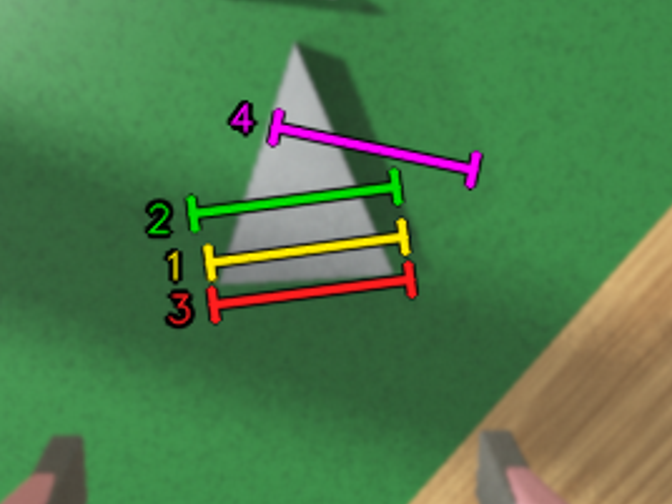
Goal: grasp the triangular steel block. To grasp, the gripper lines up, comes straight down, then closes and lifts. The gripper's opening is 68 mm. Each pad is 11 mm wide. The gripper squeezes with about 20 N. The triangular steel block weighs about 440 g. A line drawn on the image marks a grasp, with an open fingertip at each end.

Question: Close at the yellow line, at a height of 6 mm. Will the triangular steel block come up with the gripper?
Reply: Yes.
